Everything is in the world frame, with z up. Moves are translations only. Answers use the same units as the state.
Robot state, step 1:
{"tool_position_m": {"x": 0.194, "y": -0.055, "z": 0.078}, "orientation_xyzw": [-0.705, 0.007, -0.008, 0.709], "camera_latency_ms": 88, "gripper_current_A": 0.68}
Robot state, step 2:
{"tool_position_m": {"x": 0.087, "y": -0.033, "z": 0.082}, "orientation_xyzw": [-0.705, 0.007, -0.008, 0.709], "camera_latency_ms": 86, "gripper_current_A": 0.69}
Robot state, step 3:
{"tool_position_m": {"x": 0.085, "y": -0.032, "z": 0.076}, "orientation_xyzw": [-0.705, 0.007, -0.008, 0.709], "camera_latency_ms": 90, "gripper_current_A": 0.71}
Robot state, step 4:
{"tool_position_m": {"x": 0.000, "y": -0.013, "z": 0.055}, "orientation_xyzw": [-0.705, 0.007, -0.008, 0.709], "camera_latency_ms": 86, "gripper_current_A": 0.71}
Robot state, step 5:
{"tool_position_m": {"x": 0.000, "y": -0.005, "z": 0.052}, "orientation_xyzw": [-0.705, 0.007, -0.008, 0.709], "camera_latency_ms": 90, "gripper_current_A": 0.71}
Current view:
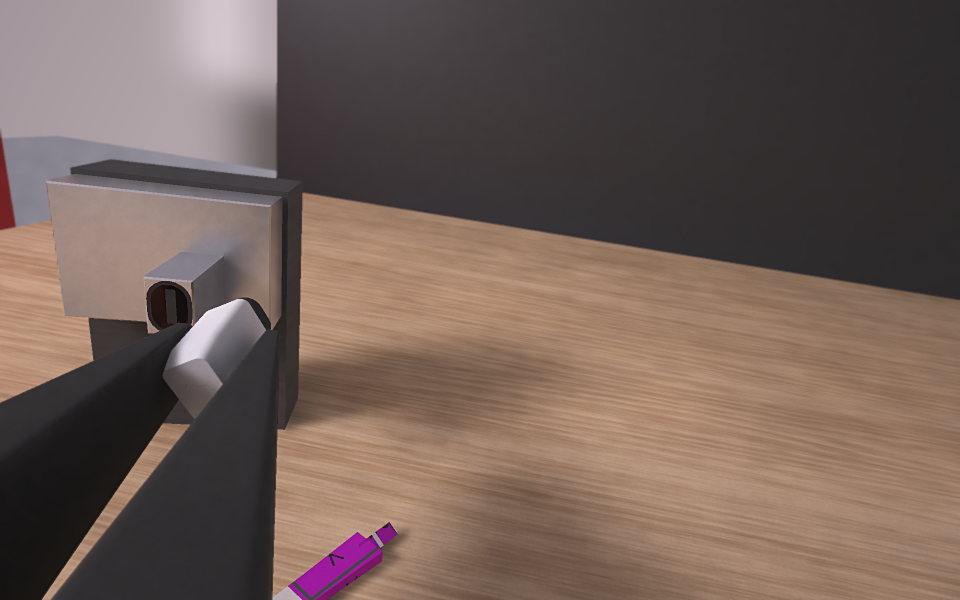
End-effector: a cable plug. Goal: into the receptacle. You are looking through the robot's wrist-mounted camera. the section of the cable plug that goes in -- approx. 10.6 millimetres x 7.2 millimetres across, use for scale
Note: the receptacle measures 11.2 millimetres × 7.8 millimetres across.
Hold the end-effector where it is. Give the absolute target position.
{"x": 0.000, "y": -0.005, "z": 0.052}

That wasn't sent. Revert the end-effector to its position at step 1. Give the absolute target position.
{"x": 0.194, "y": -0.055, "z": 0.078}
